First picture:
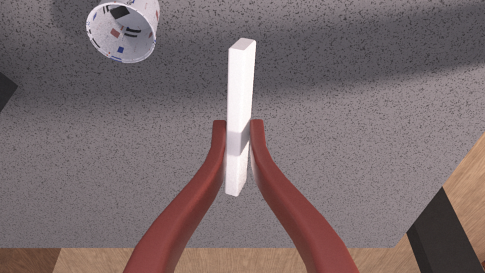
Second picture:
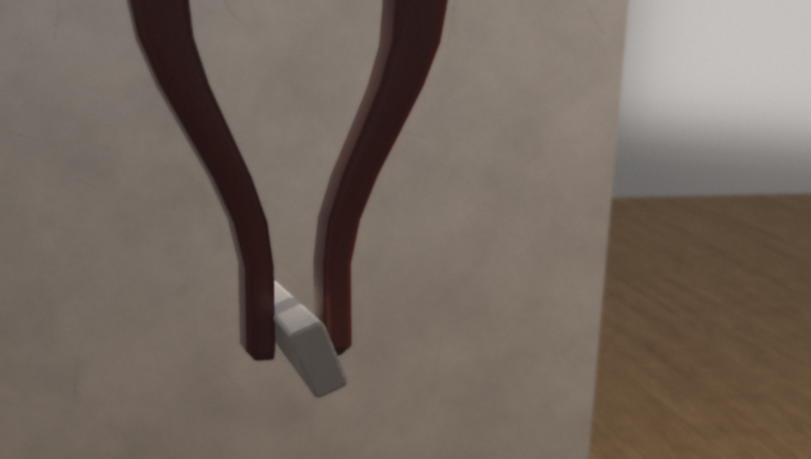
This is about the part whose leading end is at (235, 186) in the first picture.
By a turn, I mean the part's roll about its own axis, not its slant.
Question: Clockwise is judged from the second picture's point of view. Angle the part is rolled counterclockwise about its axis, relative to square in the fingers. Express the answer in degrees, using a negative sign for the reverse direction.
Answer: 21

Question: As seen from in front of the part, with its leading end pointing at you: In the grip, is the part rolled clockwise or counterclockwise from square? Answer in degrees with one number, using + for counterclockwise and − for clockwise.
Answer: 21
